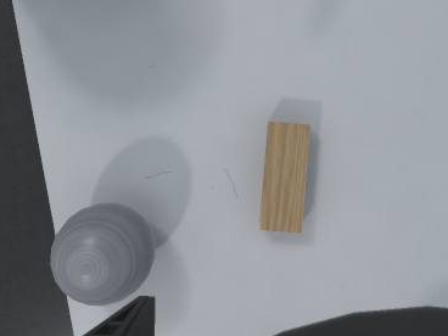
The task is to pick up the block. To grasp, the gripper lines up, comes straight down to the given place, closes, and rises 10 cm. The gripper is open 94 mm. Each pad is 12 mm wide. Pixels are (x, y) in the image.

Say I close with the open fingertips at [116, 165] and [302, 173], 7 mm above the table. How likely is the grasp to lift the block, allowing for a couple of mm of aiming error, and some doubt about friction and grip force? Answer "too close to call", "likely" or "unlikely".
too close to call
